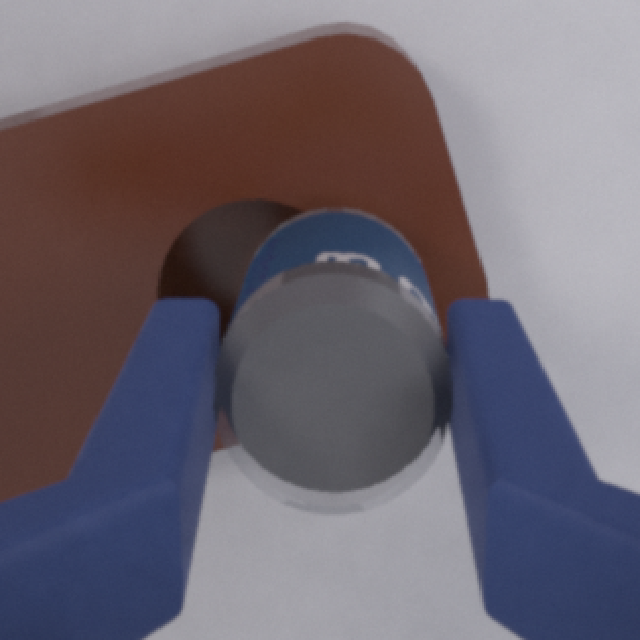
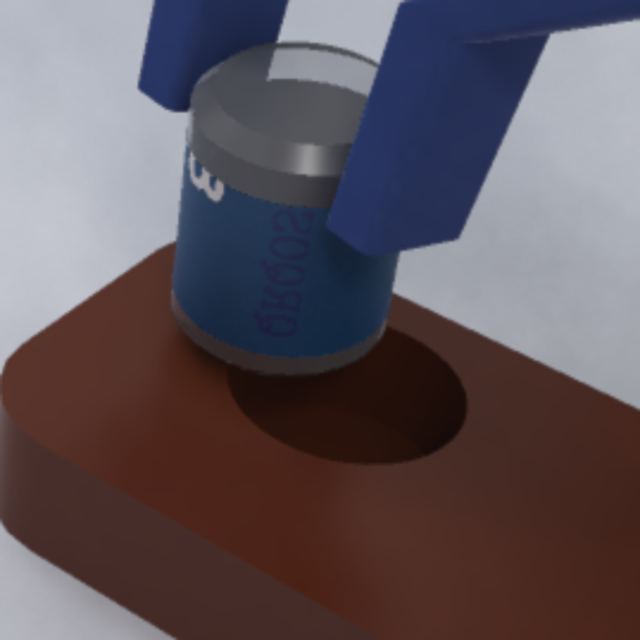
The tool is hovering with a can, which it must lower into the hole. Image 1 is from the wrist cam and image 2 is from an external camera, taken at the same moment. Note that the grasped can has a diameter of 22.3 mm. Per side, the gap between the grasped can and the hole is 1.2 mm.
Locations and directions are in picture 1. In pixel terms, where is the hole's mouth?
[255, 295]
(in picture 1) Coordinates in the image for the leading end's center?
[336, 293]
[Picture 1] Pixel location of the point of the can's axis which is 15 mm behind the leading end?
[334, 344]
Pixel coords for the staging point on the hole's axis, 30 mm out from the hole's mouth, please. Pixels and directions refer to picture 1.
[223, 433]
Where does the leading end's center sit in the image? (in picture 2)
[276, 319]
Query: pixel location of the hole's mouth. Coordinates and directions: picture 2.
[346, 386]
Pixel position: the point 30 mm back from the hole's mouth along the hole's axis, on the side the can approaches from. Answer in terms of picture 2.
[401, 134]
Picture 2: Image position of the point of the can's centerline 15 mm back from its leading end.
[293, 202]
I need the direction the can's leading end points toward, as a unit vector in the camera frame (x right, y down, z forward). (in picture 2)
[-0.01, 0.77, 0.64]
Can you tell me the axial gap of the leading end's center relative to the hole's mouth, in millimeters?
2
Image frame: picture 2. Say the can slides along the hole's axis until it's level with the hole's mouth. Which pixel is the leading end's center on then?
[273, 337]
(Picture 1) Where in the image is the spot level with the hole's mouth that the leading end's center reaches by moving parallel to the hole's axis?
[336, 285]
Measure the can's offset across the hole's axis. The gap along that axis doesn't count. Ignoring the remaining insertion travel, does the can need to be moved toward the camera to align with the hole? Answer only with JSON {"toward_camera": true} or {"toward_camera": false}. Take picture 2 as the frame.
{"toward_camera": true}
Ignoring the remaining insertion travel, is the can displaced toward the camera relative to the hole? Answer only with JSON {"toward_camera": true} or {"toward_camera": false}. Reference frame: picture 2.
{"toward_camera": false}
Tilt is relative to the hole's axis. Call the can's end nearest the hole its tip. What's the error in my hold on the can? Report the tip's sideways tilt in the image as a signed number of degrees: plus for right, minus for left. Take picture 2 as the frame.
2°
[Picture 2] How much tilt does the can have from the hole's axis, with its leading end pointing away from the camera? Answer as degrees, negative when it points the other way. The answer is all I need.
3
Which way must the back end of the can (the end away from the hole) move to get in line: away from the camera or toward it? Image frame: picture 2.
Away from the camera
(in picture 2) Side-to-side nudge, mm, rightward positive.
8 mm
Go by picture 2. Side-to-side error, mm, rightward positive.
-8 mm
